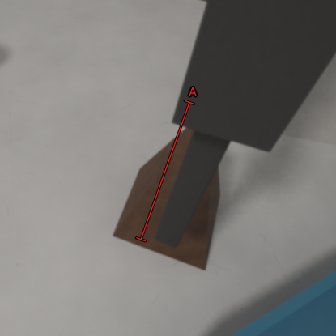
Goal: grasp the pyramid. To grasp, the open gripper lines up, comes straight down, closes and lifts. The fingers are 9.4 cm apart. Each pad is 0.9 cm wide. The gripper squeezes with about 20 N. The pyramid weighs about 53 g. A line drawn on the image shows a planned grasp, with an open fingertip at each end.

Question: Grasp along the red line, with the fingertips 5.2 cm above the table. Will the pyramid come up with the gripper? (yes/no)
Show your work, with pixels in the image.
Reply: Open fingertips: [141, 239] and [189, 102]
Way in: clear.
The fingers overlap it by 1.8 cm from their tips.
Width at the pads: 2.2 cm
Once gripped, the pads press on it about 15° from head-on.
Weight: about 53 g
Center of mass: [177, 194], 0.9 cm horizontally from the middle of where it's gripped
The pads can hold that.
Answer: yes
